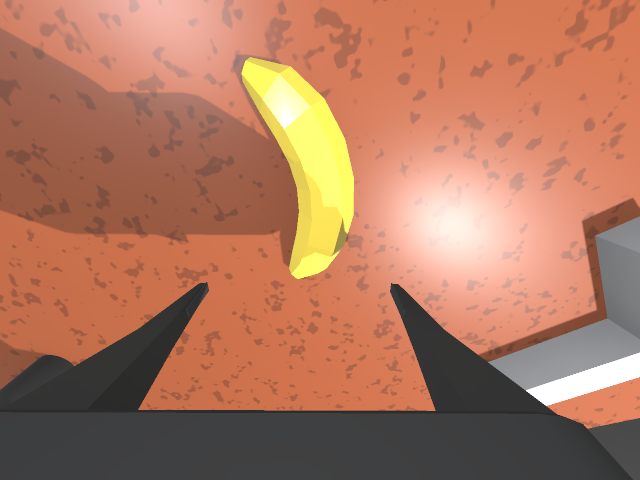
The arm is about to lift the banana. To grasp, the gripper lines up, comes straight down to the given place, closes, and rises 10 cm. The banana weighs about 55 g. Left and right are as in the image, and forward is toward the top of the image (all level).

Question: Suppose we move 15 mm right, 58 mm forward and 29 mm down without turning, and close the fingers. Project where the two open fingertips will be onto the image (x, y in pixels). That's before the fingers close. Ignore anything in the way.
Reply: (238, 165) and (416, 166)

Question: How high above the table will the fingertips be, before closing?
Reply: 6 mm

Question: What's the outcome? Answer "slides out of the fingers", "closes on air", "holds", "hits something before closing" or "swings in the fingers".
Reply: holds
